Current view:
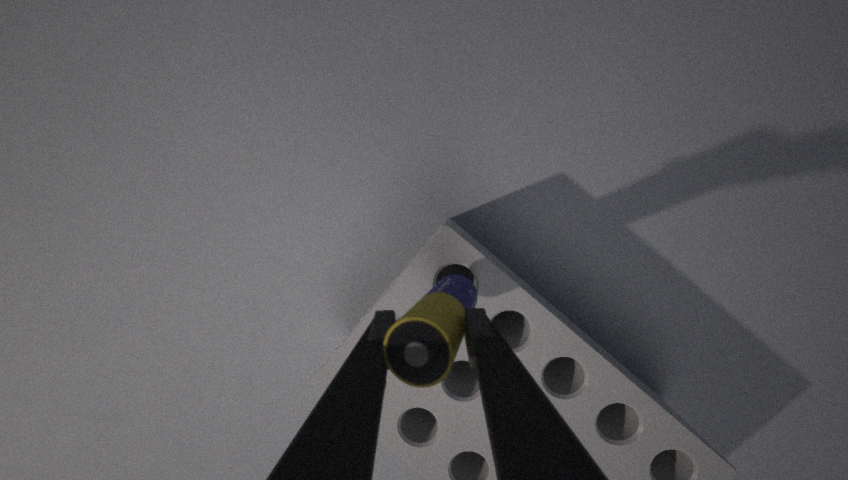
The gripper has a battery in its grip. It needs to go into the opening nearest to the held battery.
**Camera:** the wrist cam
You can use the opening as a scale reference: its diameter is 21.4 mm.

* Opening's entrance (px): (455, 284)
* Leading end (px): (456, 295)
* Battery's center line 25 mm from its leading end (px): (446, 309)
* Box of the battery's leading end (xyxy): [435, 274, 477, 316]
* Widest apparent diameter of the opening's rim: 41 px
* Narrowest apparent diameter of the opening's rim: 39 px
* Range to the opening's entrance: 17.8 cm
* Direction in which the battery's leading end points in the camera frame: [0.25, -0.07, 0.96]
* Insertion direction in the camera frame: [0.09, -0.11, 0.99]
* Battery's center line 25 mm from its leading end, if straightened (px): (456, 312)
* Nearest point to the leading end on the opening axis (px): (455, 291)
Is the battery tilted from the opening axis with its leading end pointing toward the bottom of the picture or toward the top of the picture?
Down
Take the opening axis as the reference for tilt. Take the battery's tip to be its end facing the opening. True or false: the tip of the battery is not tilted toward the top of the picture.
True
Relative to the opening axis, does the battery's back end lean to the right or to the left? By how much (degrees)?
Left, 9°
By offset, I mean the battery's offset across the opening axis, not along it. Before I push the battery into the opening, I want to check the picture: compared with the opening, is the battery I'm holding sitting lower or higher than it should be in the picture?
lower
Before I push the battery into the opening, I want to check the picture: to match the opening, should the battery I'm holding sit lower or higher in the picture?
higher
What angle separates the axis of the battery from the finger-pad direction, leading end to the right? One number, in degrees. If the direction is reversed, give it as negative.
14
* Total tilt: 9°
